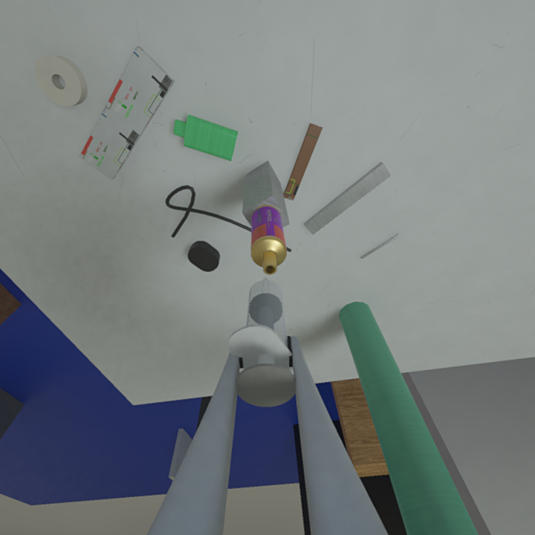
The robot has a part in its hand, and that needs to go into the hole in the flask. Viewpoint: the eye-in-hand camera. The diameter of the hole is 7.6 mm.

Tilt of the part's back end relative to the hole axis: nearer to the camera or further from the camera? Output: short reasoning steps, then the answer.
Tip at (265, 279)
50 mm back along its center line: (265, 325)
If it were straight, that would be at (268, 333)
The difference has a component of 7.8 px nearer to the camera
At about 1.17 px/mm, that's 7.8 / 1.17 = 6.7 mm
Its back end leans asin(6.7 / 50) = 8° that way, so its tip points further from the camera
Answer: nearer

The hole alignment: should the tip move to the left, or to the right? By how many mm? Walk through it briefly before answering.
Tip at (265, 279), hole at (270, 269)
Gap along the axis ≈ 9.1 mm
Pushed straight in, it lands at (265, 272)
Its miss has a component of 4.7 px to the left
Scale that way ≈ 1.33 px/mm
Offset = 4.7 / 1.33 = 3.5 mm
Answer: 3.5 mm right

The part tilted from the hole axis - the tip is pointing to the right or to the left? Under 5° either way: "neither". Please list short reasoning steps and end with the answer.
Tip at (265, 279)
50 mm back along its center line: (265, 325)
If it were straight, that would be at (268, 333)
The difference has a component of 1.9 px to the left
At about 1.75 px/mm, that's 1.9 / 1.75 = 1.1 mm
Its back end leans asin(1.1 / 50) = 1° that way, so its tip points to the right
Answer: neither
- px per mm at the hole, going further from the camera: 1.1
